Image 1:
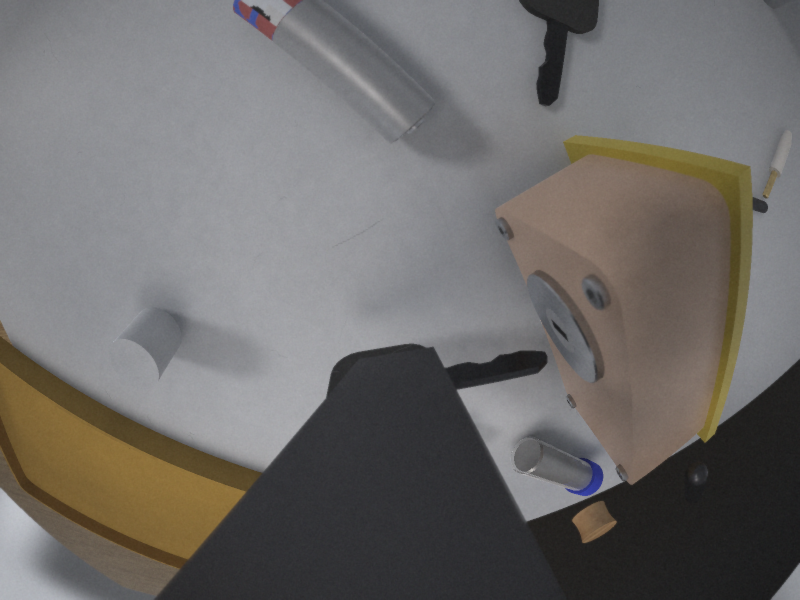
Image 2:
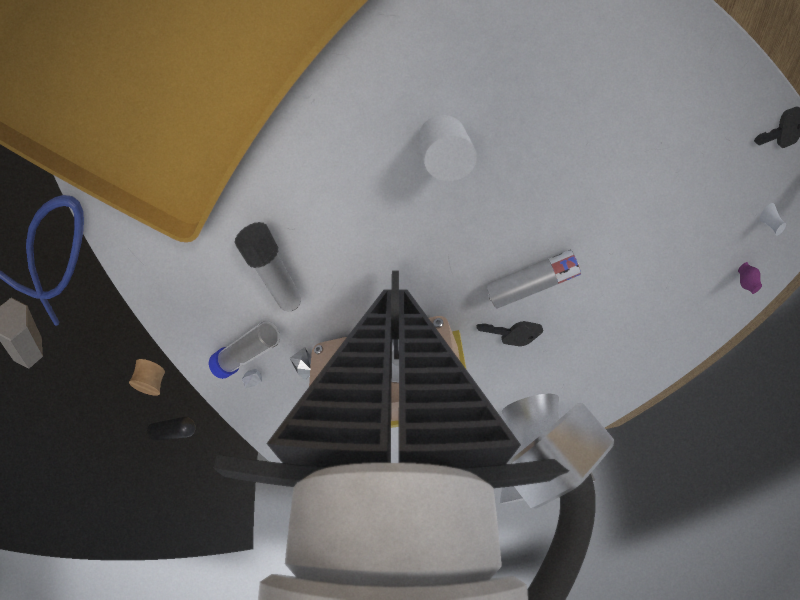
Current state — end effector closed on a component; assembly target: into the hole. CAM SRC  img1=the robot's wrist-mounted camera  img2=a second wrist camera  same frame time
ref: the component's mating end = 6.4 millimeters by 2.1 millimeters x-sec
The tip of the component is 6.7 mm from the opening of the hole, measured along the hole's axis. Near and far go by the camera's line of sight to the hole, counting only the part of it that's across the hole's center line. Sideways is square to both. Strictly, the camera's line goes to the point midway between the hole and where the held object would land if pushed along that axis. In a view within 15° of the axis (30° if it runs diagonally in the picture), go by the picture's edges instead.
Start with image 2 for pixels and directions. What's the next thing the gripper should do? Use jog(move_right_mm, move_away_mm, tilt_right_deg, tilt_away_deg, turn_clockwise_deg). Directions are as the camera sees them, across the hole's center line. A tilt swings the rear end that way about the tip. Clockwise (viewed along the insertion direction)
jog(2.7, 3.4, -21, 1, -2)
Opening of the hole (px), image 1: (559, 330)
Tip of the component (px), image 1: (546, 357)
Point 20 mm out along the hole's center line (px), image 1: (489, 374)
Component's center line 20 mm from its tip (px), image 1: (461, 374)
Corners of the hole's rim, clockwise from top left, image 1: (551, 318), (566, 334), (568, 342), (554, 326)
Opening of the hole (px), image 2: (401, 356)
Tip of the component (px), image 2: (396, 357)
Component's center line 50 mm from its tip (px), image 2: (395, 285)
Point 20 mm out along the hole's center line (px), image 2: (388, 338)
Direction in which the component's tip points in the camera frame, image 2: [0.00, 0.72, 0.69]
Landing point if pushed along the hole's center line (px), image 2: (400, 363)
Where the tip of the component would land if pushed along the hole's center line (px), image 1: (569, 342)

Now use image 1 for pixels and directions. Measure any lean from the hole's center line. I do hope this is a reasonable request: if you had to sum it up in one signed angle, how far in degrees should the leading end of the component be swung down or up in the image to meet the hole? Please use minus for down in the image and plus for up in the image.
+19°

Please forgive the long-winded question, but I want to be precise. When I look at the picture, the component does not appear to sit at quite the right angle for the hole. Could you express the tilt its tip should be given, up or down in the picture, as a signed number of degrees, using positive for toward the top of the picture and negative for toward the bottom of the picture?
+19°
